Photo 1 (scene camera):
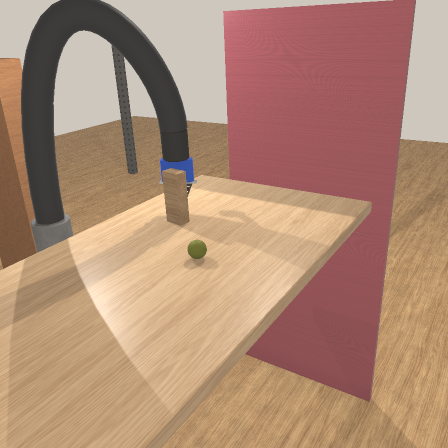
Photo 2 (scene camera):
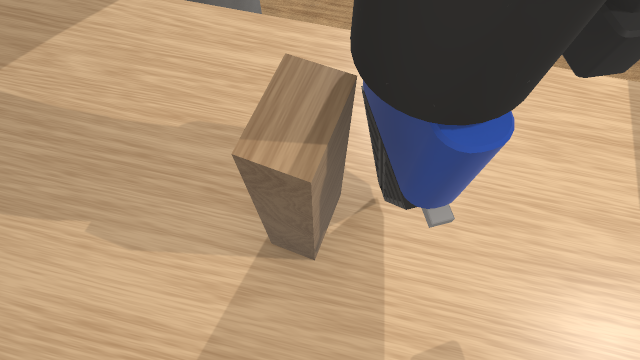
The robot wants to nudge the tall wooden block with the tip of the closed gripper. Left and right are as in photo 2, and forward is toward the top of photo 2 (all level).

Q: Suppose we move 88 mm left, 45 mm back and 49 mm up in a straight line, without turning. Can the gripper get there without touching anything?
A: No.
